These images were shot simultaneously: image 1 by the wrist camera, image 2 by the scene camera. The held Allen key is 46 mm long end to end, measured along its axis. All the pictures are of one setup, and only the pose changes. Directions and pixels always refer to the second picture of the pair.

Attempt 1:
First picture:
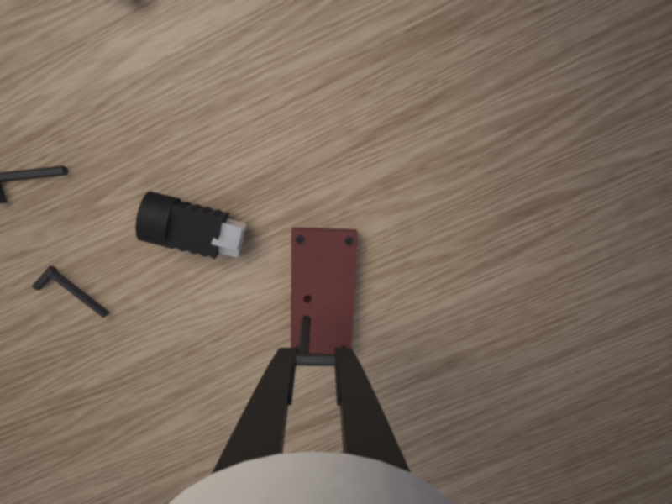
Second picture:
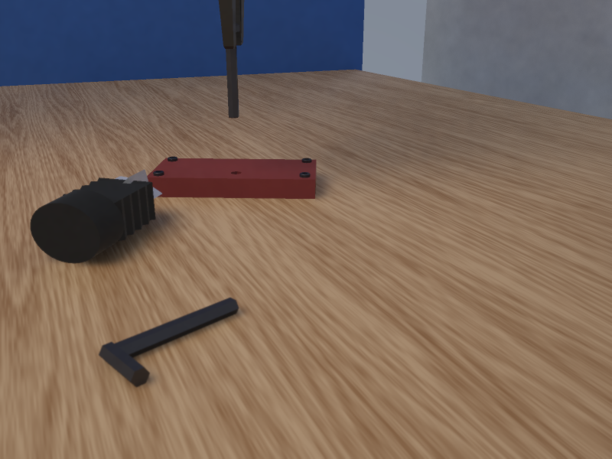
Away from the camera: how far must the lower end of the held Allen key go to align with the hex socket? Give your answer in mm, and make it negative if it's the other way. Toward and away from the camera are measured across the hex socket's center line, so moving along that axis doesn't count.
0.0

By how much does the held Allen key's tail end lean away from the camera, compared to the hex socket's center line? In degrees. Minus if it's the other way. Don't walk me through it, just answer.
0.0

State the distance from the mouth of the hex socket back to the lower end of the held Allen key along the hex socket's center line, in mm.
29.6 mm

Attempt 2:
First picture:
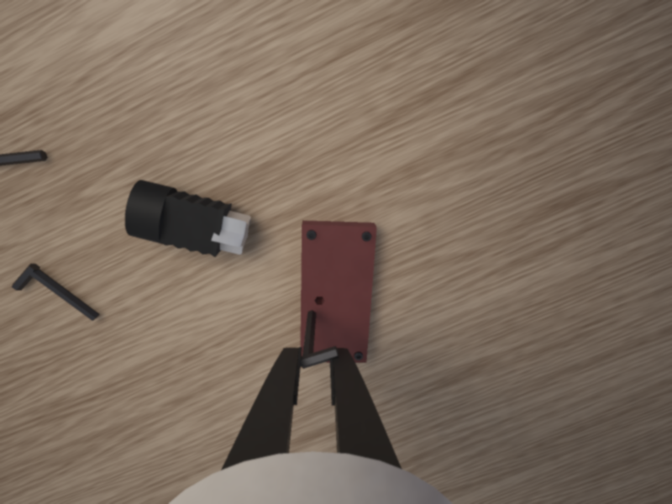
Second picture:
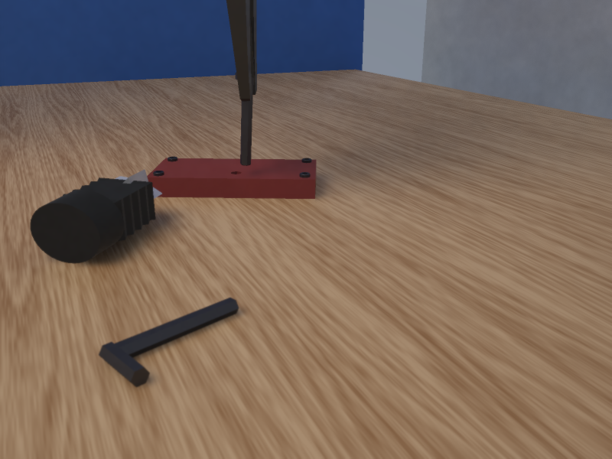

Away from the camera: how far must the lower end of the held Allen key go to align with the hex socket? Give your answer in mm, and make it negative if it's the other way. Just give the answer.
5.1

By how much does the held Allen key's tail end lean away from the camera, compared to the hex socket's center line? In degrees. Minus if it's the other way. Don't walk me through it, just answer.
-1.9

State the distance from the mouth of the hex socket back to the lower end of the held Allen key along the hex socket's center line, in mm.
5.8 mm

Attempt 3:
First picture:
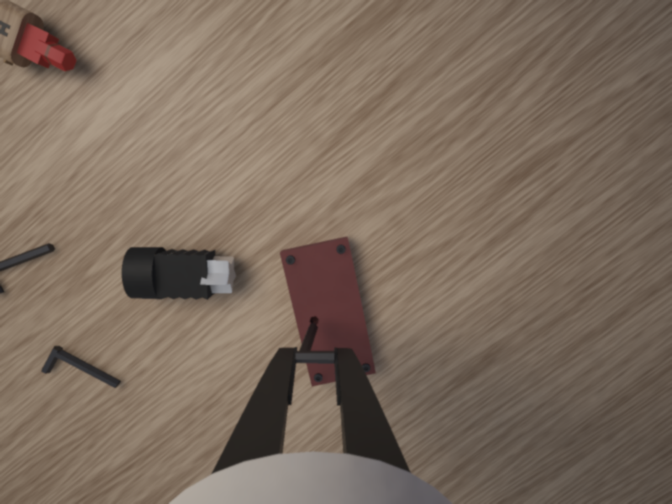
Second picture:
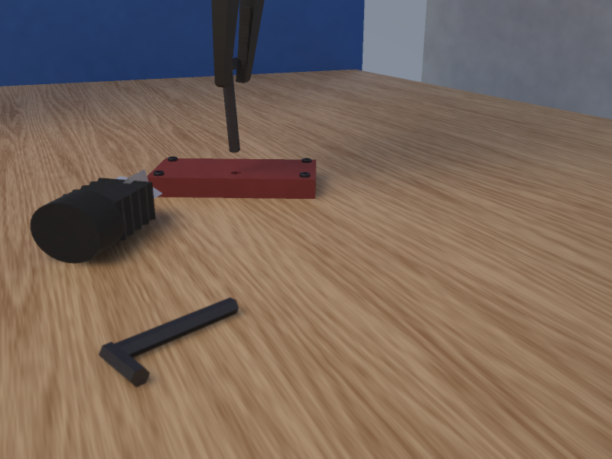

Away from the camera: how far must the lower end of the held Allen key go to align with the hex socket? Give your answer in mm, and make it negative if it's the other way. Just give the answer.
0.0

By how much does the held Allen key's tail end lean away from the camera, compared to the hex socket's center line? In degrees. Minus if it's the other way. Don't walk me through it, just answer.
-3.2

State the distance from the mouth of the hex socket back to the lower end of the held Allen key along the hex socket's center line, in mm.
11.7 mm

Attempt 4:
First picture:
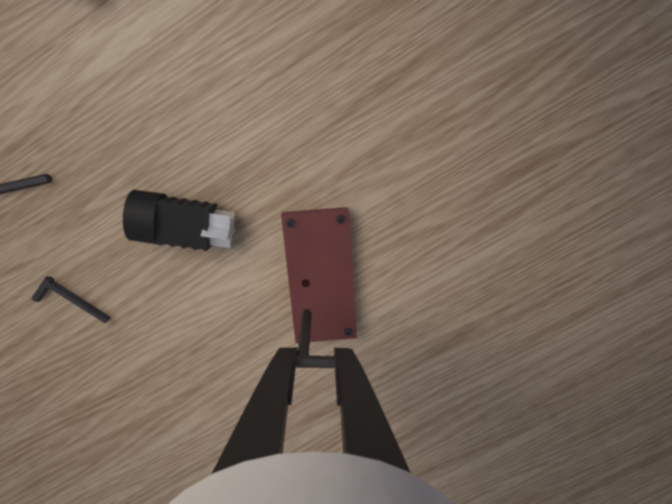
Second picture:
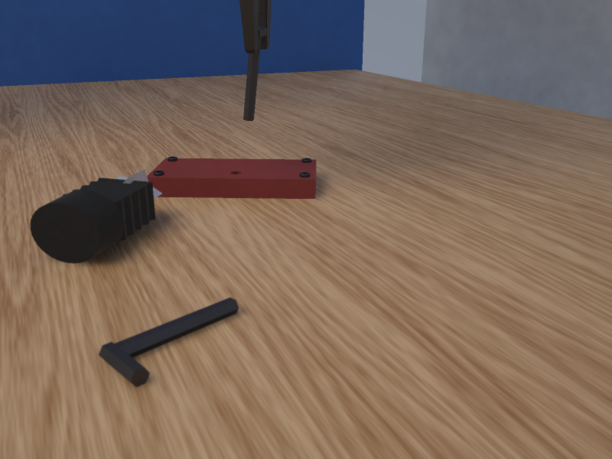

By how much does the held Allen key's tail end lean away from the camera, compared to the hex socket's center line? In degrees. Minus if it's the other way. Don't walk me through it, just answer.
-2.2

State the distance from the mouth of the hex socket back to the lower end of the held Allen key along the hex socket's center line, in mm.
28.1 mm

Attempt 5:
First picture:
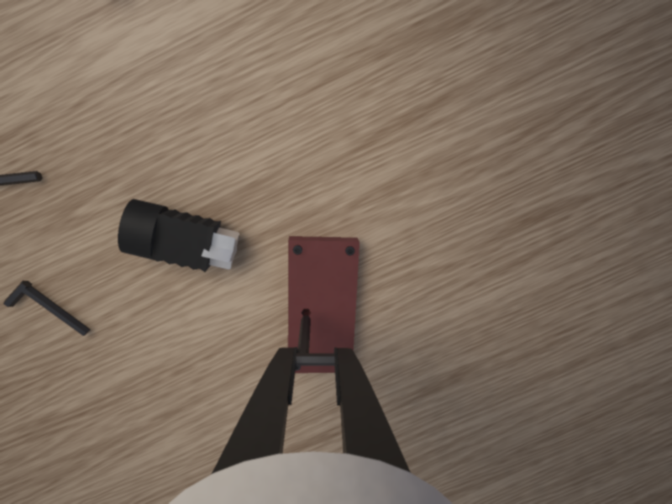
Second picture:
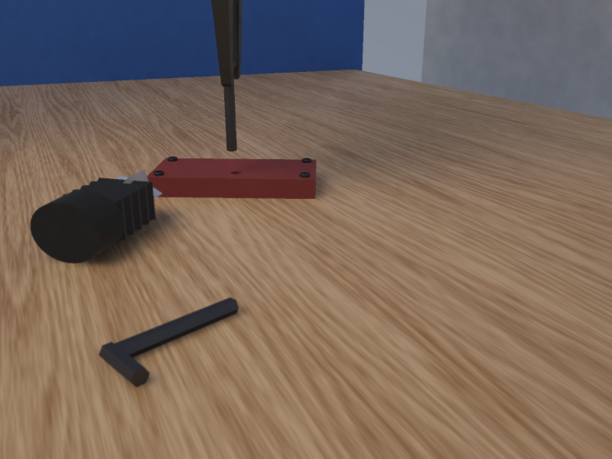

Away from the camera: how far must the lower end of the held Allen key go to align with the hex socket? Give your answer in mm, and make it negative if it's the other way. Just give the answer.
-0.3

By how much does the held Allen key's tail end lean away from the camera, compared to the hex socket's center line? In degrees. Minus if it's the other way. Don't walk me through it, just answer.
-1.7

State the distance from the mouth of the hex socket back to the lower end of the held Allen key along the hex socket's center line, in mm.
12.2 mm
